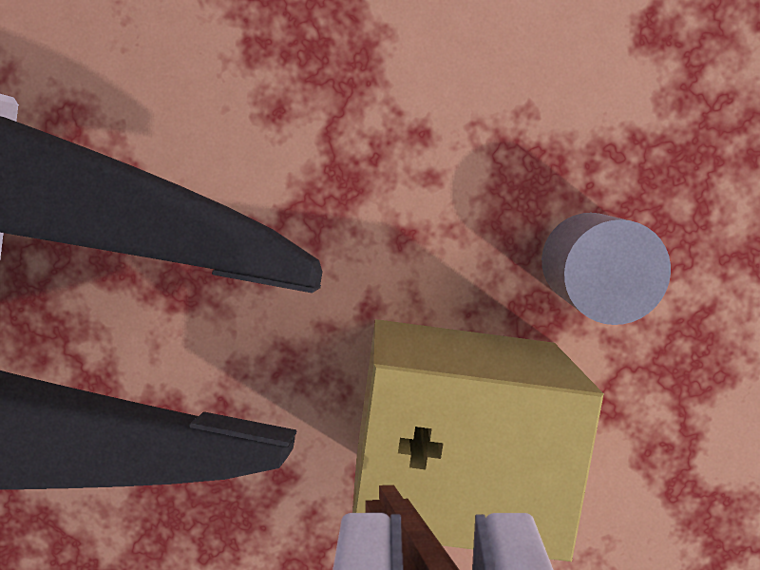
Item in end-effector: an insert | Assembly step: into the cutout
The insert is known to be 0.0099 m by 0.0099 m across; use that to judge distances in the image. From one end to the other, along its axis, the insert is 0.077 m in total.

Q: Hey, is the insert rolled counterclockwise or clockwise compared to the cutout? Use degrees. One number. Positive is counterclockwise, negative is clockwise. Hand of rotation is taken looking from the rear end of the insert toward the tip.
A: 8

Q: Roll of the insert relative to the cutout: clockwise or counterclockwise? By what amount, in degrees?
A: Counterclockwise, 8 degrees

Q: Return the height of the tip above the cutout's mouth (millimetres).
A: 10 mm

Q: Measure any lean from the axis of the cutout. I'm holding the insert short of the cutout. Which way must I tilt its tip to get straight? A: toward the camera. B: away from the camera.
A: A

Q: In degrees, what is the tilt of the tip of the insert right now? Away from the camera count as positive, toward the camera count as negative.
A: +12°

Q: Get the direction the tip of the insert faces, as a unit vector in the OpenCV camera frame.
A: [-0.12, 0.06, 0.99]

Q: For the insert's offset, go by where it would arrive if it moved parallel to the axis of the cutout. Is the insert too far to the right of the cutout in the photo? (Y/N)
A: N

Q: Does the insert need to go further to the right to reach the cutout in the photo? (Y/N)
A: Y

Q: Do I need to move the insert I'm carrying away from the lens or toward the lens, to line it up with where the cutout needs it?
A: I need to move it toward the lens.

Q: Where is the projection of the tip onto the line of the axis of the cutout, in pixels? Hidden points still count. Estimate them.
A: (422, 464)

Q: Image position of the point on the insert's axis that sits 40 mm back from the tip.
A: (416, 559)

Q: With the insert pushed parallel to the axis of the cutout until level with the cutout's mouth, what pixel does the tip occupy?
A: (386, 488)

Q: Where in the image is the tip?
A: (386, 506)

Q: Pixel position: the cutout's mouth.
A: (420, 448)

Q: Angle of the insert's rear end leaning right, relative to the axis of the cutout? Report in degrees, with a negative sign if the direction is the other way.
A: 8

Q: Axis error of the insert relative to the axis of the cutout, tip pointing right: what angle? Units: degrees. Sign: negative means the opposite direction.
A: -8
